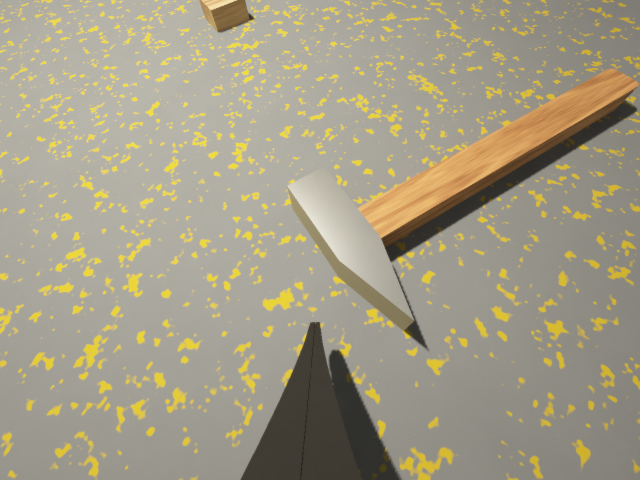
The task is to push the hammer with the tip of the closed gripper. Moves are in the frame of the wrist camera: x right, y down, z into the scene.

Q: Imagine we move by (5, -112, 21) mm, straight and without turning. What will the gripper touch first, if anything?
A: Nothing
